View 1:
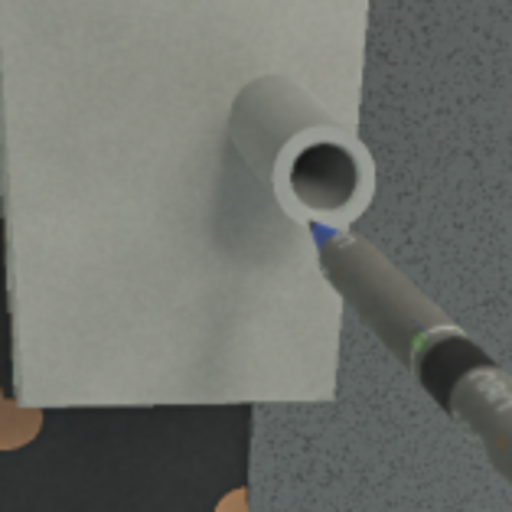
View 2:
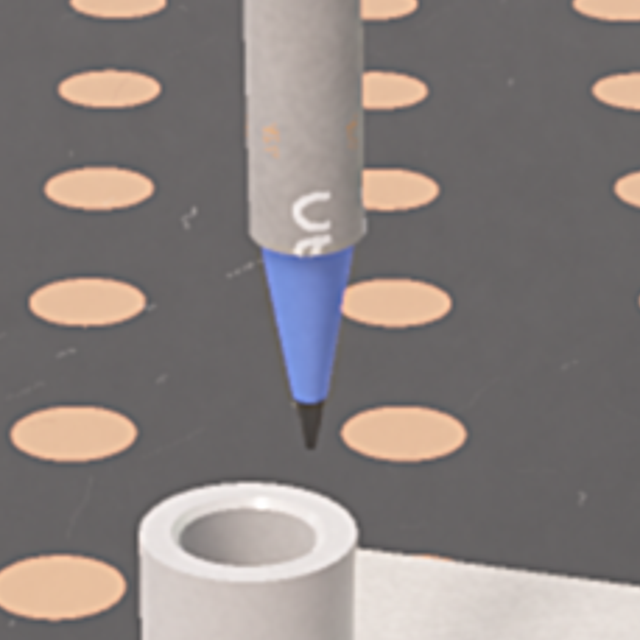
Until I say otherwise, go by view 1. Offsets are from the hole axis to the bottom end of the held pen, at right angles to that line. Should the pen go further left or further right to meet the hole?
right

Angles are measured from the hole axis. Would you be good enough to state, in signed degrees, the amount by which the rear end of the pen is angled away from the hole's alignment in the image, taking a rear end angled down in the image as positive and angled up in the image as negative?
-3°

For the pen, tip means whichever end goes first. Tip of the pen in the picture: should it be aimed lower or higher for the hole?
higher

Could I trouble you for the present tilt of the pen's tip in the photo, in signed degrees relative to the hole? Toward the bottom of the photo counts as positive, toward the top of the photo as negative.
+3°

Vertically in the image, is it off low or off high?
Low

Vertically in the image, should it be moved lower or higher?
Higher

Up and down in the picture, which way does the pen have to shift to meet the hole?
Up
